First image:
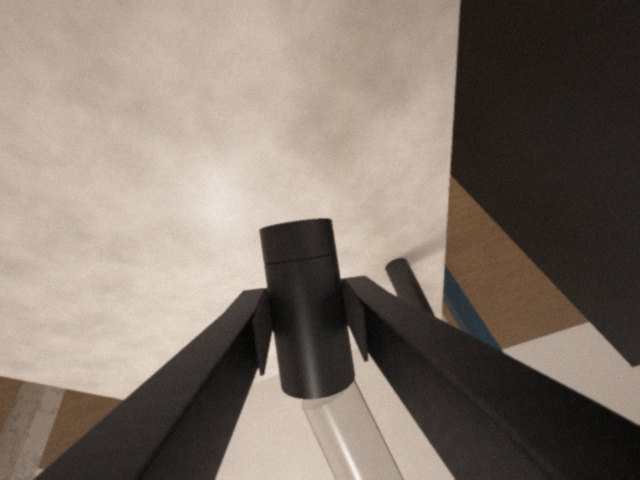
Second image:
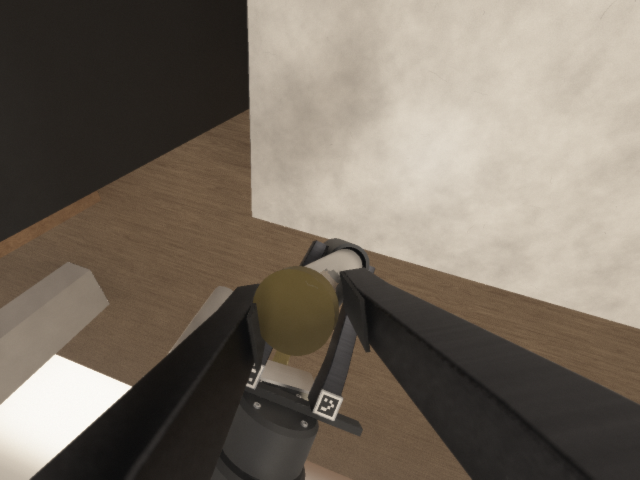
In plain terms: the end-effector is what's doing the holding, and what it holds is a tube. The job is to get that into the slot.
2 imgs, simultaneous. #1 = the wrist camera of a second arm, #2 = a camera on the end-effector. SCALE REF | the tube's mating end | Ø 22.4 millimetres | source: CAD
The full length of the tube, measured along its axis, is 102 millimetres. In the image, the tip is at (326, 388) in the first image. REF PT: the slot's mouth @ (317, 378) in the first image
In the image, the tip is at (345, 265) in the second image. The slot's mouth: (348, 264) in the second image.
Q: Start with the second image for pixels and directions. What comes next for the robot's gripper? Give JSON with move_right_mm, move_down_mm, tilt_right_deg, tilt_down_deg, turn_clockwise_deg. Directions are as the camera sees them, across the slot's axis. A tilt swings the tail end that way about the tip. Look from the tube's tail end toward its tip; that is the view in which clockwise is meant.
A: {"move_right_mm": 2.9, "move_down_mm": -0.1, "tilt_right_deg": 20, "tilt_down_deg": 1, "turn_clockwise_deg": 0}
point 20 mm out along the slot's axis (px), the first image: (325, 430)
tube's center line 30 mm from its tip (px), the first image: (364, 467)
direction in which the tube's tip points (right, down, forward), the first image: [-0.45, -0.88, 0.16]
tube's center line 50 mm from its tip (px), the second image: (328, 280)
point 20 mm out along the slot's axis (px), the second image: (355, 269)
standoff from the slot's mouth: 3.6 mm
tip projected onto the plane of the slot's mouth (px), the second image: (344, 264)
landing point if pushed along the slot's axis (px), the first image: (324, 378)
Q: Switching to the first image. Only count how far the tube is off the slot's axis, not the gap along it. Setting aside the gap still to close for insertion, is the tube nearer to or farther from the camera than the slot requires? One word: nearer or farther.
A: nearer
